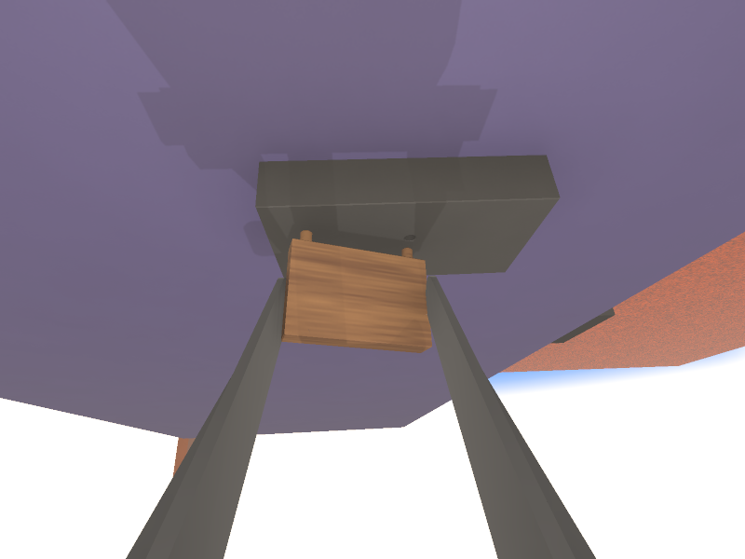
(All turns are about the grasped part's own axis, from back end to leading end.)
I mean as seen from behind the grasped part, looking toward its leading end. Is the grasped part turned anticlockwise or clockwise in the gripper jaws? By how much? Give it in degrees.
Clockwise, 18.0°

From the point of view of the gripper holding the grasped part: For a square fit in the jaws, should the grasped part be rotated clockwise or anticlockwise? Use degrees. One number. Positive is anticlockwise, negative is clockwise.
18.0

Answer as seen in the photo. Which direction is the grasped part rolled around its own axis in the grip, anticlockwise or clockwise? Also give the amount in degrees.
Clockwise, 18.0°

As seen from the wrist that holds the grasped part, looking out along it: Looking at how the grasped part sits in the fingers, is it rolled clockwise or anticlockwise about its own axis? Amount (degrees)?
Clockwise, 18.0°
